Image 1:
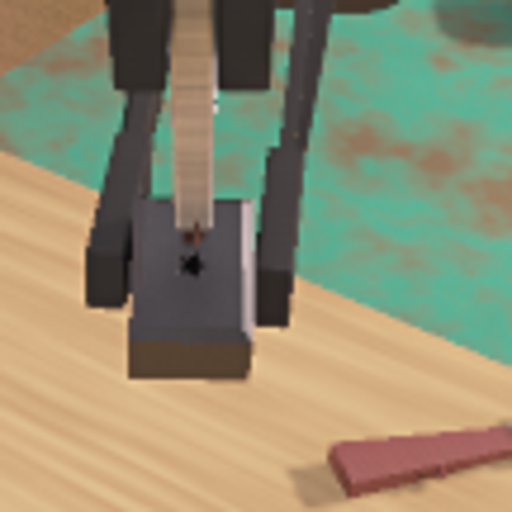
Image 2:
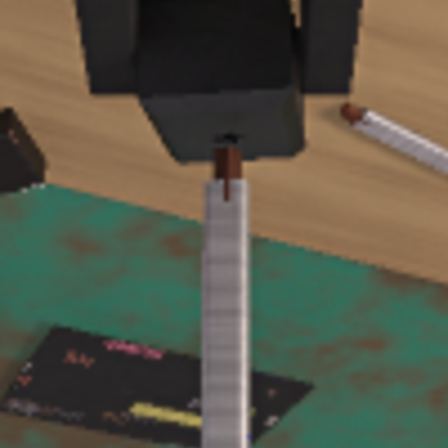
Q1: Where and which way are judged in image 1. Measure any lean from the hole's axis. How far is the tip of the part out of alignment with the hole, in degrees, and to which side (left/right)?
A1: 2 degrees, right
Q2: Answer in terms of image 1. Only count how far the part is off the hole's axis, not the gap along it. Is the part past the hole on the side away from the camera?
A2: Yes
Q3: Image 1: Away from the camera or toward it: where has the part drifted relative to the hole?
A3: Away from it
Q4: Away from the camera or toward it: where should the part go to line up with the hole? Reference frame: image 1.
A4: Toward it
